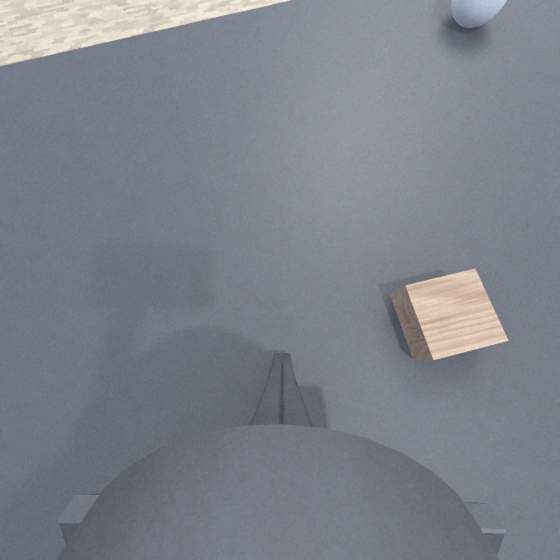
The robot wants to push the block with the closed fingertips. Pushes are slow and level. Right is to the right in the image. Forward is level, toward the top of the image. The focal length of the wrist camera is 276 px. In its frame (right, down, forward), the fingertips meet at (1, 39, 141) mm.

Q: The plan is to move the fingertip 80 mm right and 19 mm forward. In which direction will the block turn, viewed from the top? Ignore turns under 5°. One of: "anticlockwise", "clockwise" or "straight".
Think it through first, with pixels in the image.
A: The push goes from (282, 356) to (432, 318).
In the image, it goes mostly right.
The center of mass is at (443, 315). Projected to the push's height, it's at (438, 316).
The push's line passes through the center of mass.
Pushing right, through the center of mass, slides it with almost no turn.
Answer: straight
